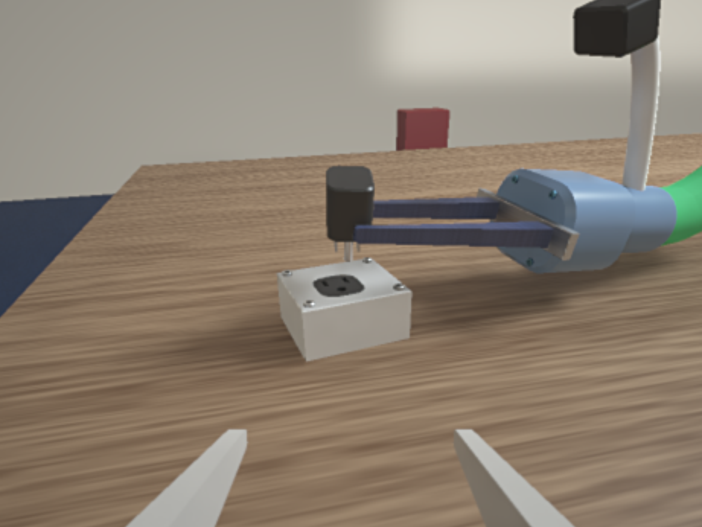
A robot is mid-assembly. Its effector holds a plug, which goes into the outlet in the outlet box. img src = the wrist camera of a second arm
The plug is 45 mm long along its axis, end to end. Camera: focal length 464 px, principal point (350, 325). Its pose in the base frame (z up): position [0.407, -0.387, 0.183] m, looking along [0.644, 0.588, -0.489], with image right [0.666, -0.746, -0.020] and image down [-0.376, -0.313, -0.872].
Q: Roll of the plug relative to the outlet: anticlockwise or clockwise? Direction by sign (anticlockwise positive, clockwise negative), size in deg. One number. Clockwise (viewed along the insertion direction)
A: -18
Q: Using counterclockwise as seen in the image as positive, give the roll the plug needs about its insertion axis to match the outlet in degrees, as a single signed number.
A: 18
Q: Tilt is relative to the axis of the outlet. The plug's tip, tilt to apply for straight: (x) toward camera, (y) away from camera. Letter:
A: x
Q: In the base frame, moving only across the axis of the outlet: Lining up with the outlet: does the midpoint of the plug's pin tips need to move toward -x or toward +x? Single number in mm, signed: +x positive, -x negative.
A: -6
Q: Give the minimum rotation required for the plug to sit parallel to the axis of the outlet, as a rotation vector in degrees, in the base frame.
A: [-9, 6, 0]
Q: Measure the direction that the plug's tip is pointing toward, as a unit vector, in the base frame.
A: [0.10, 0.16, -0.98]
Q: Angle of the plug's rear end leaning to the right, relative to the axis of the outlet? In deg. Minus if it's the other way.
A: 3
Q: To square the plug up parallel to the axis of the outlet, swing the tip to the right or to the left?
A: right
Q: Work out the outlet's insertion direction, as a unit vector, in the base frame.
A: [0.00, 0.00, -1.00]
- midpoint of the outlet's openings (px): (338, 285)
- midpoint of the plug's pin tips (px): (347, 254)
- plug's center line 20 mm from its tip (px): (348, 222)
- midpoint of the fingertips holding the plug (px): (341, 221)
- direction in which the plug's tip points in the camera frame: [-0.03, 0.77, 0.64]
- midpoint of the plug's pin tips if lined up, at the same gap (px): (337, 256)
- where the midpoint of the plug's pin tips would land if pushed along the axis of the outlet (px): (348, 282)
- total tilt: 11 degrees
